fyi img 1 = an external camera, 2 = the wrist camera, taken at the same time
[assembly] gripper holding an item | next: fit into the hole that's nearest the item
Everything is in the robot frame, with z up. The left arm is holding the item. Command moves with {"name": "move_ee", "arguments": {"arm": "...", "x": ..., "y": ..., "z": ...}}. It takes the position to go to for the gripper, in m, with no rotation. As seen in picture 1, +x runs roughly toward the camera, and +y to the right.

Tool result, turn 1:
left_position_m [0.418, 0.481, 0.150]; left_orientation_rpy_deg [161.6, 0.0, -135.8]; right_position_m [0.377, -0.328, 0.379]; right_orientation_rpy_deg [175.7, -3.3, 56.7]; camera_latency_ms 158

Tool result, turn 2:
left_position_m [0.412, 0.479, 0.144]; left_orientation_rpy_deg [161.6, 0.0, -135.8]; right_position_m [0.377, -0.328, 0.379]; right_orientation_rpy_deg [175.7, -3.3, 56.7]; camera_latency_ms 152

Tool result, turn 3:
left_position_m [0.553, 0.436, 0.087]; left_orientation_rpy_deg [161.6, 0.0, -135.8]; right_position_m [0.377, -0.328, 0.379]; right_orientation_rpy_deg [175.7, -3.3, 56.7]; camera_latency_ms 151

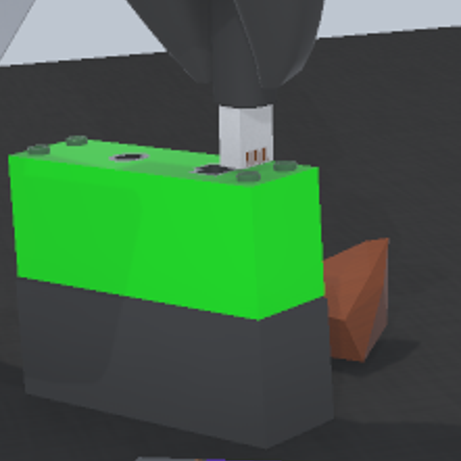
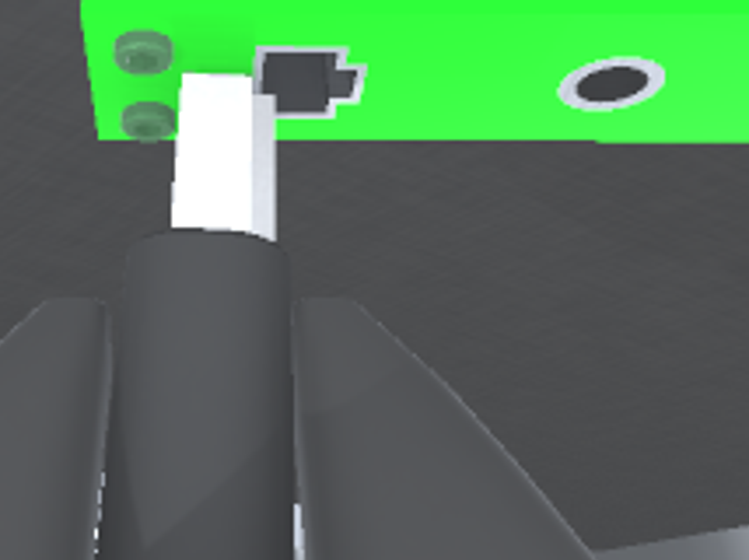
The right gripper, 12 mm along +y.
{"name": "move_ee", "arguments": {"arm": "right", "x": 0.377, "y": -0.316, "z": 0.379}}
